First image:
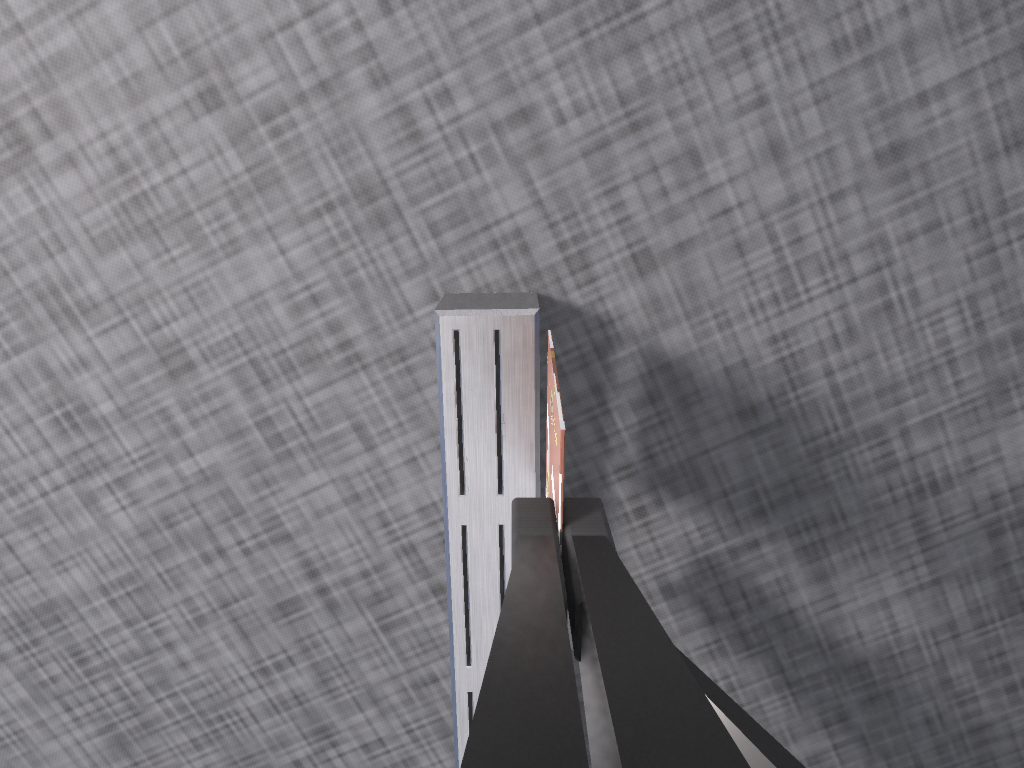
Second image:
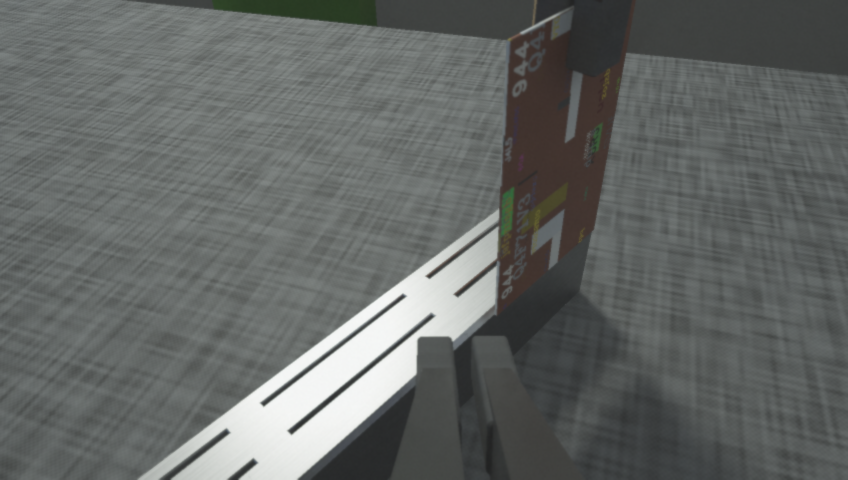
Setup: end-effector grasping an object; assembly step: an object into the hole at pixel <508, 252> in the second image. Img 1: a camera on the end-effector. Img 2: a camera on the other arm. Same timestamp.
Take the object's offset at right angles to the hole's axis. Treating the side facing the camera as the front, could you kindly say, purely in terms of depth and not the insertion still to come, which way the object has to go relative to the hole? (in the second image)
Toward the back

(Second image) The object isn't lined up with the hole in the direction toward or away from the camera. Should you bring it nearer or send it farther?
Farther

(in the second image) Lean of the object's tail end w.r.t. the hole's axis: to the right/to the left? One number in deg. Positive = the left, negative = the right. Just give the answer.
1

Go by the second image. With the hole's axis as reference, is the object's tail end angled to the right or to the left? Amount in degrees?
Left, 1°
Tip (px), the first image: [548, 414]
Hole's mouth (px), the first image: [498, 415]
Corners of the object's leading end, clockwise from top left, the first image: [547, 334], [550, 334], [548, 489], [545, 489]
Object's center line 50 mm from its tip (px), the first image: [553, 482]
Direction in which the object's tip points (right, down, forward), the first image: [0.02, -0.29, 0.96]
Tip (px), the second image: [547, 269]
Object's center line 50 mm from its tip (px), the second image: [563, 137]
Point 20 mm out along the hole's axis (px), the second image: [512, 206]
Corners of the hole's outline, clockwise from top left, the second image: [456, 292], [550, 215], [553, 217], [459, 295]
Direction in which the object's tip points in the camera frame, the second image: [0.05, 0.75, 0.65]
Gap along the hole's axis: 1 mm
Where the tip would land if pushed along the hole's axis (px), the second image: [547, 272]
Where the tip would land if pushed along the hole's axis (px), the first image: [548, 413]
